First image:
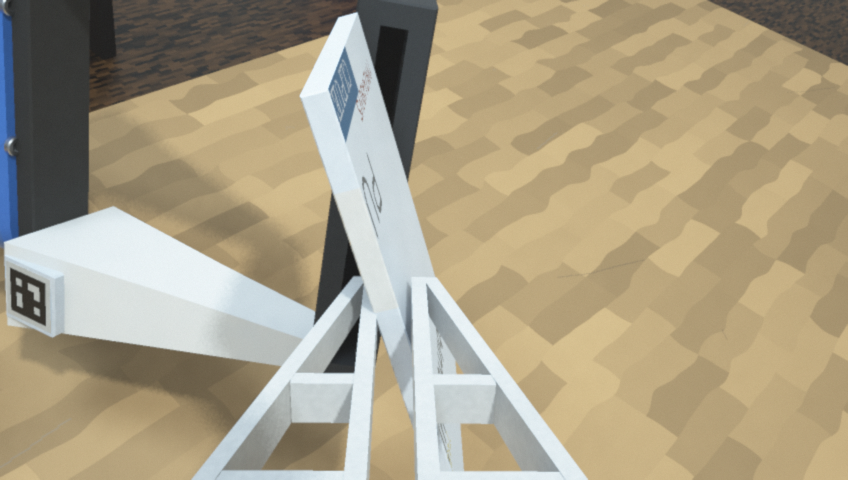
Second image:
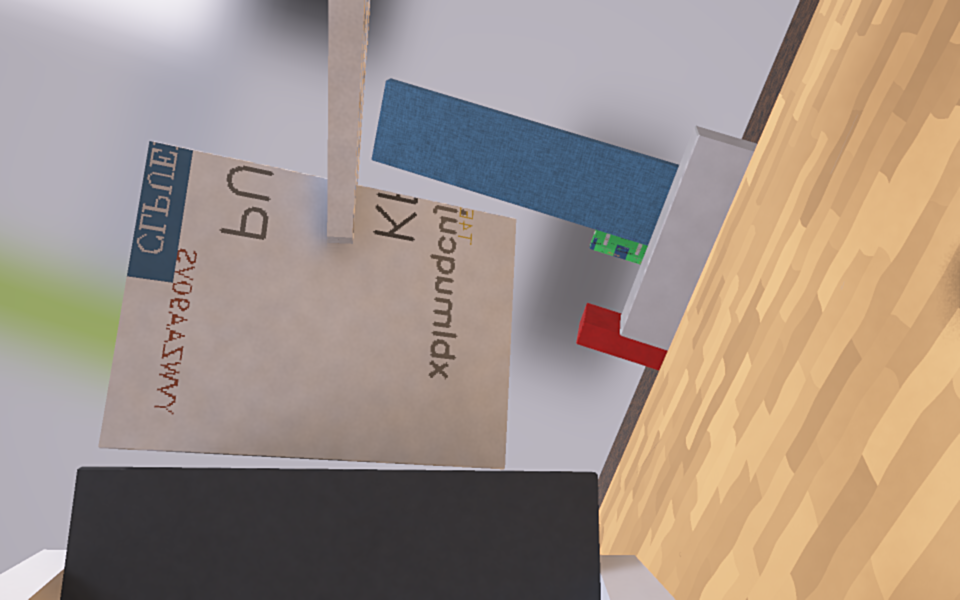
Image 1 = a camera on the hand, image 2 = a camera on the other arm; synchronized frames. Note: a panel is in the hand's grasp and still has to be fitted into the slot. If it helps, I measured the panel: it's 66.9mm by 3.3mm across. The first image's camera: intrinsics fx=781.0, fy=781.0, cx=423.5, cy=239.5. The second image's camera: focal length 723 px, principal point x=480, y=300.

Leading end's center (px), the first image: x=401, y=194
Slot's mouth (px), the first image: x=365, y=211
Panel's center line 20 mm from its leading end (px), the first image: x=399, y=241
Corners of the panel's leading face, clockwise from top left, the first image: x=338, y=17, x=357, y=12, x=453, y=339, x=437, y=343
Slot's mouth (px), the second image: x=346, y=469
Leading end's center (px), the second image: x=322, y=459
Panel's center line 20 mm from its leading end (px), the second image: x=334, y=341
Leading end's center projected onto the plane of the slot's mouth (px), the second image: x=322, y=468
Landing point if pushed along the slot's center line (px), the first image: x=401, y=191
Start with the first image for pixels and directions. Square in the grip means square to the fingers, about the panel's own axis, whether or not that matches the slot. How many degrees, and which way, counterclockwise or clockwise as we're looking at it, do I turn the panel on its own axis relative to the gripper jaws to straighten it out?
16.5 degrees clockwise
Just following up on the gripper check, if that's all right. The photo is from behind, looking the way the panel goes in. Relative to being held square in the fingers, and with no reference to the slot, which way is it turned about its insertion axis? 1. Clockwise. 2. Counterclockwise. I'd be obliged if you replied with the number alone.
2
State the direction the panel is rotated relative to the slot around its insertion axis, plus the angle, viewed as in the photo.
counterclockwise, 24.8°
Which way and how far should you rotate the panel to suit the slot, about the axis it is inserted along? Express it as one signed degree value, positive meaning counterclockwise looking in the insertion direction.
-24.8°
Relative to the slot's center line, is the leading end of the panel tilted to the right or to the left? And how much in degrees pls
0.6° right
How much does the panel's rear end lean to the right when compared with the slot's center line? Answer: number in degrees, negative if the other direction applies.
-0.6
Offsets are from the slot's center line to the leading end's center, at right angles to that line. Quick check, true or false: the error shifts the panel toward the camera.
True
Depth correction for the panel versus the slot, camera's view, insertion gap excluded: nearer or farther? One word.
farther
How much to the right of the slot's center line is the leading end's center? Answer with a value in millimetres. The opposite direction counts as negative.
6
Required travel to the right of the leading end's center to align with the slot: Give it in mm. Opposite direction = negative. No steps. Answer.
-6
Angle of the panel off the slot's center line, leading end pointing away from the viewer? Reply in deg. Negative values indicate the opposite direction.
-2.5
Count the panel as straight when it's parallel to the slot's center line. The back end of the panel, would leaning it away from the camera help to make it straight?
No
